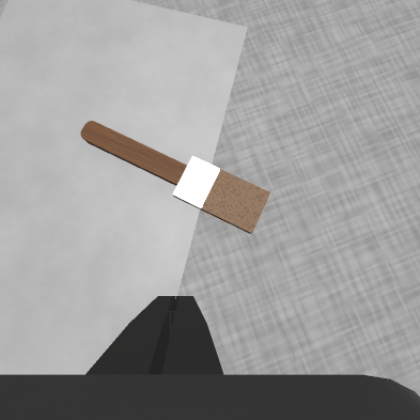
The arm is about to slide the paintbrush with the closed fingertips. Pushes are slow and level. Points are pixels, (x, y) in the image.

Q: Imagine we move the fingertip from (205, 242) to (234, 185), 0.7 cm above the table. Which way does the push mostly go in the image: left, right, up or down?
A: up

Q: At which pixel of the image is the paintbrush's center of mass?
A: (183, 176)

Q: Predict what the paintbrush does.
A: It slides, and turns counterclockwise by about 25° (seen from above).
